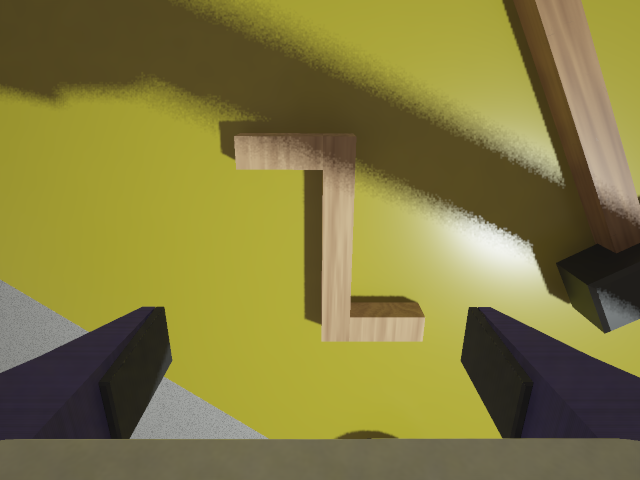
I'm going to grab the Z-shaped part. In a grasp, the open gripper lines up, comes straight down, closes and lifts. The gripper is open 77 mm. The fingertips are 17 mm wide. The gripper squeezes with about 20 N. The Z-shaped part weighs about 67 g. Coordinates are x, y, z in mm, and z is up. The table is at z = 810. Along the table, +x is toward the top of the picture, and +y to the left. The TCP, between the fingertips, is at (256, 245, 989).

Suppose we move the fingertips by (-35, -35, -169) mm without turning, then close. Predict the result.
It's held firmly, and lifts cleanly.

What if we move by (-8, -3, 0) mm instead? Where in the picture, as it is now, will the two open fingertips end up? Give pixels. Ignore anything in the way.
(184, 360) and (471, 360)

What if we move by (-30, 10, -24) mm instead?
(175, 368) and (399, 368)
